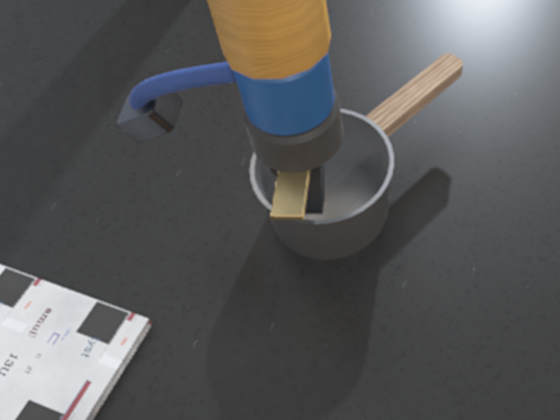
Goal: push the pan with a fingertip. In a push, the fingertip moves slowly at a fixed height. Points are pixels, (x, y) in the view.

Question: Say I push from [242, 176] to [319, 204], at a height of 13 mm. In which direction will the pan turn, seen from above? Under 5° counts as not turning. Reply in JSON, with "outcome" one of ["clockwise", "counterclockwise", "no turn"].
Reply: {"outcome": "counterclockwise"}
